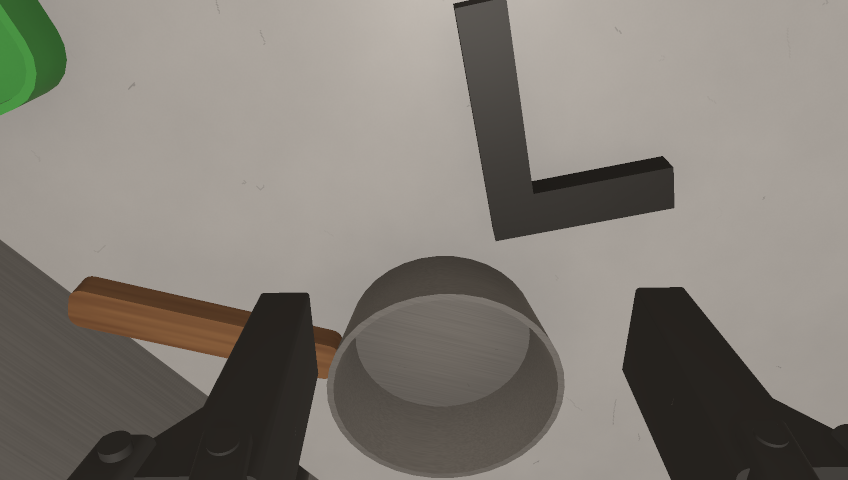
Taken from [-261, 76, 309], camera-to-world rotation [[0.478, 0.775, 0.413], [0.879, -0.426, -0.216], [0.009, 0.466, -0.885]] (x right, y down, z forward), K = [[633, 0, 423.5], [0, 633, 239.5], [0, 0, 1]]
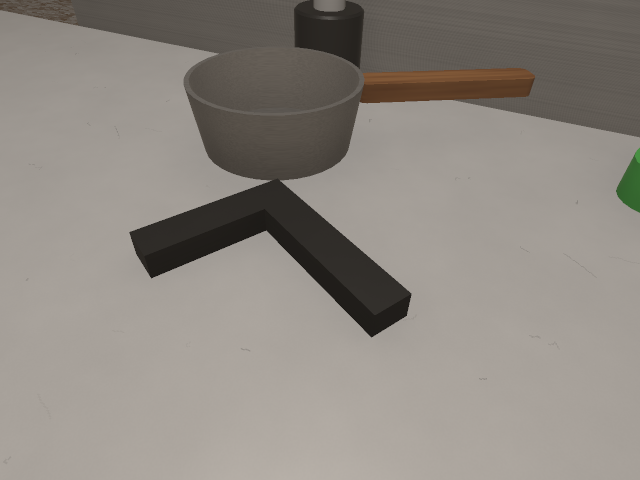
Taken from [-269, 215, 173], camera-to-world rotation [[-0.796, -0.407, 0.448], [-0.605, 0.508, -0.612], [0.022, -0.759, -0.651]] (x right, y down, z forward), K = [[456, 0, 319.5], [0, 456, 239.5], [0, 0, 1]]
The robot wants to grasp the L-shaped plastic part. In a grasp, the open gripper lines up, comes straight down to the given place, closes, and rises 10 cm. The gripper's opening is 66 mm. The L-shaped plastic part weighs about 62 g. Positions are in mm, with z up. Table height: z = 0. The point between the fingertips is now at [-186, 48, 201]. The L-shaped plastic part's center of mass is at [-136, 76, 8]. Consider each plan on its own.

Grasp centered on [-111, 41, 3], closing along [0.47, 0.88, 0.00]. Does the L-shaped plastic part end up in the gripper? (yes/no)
no

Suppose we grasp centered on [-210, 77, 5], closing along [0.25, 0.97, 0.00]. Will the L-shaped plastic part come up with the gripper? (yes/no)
yes

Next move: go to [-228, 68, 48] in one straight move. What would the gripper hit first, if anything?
Nothing

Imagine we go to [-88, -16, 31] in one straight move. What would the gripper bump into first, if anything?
The pan

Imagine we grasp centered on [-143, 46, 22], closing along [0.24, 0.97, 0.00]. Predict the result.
The fingers miss it, and close on air.

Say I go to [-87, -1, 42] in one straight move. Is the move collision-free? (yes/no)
no

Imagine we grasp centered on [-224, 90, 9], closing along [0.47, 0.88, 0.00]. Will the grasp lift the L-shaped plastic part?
No

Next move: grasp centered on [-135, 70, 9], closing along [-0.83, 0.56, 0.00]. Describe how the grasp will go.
A finger hits the L-shaped plastic part on the way in.

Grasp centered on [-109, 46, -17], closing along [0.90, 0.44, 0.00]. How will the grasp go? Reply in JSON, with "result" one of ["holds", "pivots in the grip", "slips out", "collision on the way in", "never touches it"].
{"result": "collision on the way in"}

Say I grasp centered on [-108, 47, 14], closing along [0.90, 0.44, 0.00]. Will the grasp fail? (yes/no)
yes
